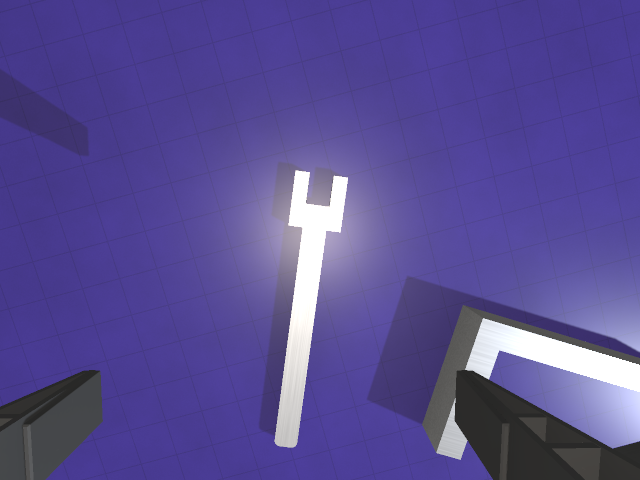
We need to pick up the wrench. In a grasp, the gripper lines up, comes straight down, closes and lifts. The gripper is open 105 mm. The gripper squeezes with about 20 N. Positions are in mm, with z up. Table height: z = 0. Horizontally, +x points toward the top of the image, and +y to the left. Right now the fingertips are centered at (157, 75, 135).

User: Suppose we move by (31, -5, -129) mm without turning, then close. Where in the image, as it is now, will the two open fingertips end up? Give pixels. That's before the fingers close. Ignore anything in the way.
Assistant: (221, 246) and (388, 247)

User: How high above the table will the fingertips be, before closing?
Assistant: 5 mm

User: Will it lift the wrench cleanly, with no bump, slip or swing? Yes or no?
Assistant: Yes

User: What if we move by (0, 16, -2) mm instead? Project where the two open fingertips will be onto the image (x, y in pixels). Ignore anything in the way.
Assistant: (51, 392) and (399, 392)
